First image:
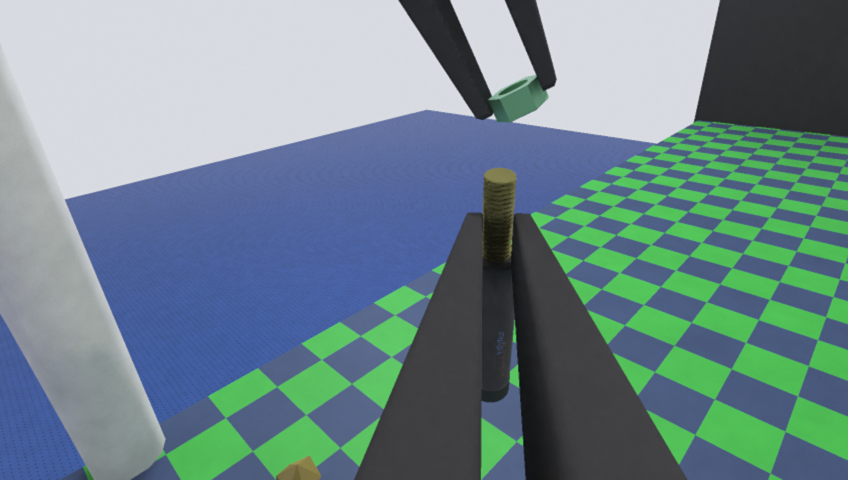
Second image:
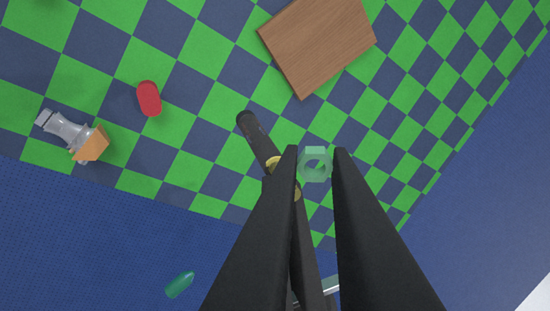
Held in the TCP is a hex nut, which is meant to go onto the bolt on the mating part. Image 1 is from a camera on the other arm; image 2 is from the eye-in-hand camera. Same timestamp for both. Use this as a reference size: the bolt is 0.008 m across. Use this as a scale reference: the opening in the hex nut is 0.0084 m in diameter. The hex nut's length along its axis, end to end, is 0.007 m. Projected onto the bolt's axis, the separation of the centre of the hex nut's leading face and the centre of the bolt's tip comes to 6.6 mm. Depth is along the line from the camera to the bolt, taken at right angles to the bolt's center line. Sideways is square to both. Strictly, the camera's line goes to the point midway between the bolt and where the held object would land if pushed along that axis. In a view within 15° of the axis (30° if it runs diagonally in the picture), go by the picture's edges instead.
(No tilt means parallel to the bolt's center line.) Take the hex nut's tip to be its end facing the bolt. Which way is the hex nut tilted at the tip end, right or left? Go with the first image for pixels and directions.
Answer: Right
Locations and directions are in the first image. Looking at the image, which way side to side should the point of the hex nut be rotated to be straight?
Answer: Left
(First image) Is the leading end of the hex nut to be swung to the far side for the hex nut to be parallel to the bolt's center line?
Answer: Yes
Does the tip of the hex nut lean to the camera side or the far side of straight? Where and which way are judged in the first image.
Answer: It leans to the camera side, by 7°.
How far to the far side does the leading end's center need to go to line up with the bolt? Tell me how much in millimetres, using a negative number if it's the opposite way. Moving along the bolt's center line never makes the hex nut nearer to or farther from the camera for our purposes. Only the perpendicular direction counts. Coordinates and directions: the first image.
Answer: -24.3
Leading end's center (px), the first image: [523, 110]
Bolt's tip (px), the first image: [500, 174]
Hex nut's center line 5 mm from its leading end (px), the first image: [515, 93]
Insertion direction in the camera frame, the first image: [0.05, 0.81, 0.59]
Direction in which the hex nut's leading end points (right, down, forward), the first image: [0.47, 0.81, 0.36]
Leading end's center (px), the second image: [314, 159]
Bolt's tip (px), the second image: [293, 196]
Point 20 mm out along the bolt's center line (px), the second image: [313, 227]
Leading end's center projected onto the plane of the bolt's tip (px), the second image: [307, 151]
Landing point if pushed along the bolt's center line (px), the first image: [521, 133]
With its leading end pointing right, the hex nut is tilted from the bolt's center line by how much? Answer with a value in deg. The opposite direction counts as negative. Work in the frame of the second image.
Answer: 19
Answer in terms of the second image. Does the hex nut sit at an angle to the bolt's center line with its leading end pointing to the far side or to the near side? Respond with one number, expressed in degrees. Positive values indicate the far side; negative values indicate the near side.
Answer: 20
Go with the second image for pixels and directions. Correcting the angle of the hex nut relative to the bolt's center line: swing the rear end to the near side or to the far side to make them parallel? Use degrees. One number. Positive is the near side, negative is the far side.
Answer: -20
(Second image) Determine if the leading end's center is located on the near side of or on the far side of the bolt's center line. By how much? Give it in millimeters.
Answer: Near side, 18.4 mm
